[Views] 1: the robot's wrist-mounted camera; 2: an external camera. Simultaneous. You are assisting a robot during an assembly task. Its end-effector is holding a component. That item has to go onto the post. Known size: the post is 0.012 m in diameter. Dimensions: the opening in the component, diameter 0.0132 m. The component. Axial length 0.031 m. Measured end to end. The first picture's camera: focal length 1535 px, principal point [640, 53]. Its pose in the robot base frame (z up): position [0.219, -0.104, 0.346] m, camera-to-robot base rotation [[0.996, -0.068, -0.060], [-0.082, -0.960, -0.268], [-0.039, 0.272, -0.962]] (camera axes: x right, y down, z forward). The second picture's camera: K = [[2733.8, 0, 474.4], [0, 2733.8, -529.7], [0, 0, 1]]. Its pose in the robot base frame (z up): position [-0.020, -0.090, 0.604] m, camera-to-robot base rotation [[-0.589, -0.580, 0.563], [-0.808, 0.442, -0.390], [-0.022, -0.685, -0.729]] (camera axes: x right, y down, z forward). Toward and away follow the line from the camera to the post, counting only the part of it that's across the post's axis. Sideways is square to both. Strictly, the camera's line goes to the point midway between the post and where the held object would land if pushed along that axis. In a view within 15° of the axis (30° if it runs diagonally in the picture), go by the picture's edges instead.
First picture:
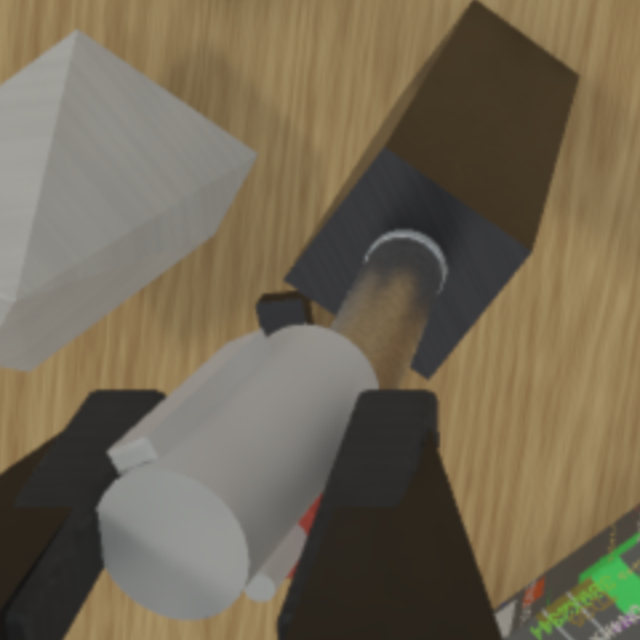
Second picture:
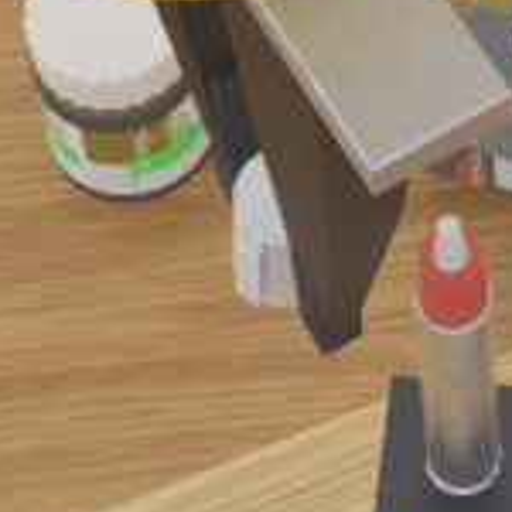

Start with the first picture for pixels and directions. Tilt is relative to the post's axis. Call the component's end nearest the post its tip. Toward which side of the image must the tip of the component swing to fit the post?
Left
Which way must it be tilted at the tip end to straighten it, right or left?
left
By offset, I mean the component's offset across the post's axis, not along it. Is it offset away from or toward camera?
Toward
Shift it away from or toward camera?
Away
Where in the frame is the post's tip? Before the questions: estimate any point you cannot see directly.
[259, 588]
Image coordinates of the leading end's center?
[315, 387]
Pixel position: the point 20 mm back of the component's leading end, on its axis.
[228, 483]
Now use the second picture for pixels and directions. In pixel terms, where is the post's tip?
[448, 225]
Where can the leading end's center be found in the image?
[282, 260]
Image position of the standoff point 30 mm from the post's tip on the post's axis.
[443, 132]
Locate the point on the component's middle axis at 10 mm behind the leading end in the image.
[282, 240]
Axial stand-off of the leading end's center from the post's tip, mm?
1.5 mm
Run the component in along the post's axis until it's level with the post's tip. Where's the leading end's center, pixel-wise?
[282, 265]
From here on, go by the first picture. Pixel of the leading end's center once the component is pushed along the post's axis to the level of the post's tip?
[319, 381]
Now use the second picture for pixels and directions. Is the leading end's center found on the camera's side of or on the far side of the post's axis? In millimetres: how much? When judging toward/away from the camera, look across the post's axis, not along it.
3.1 mm to the camera's side
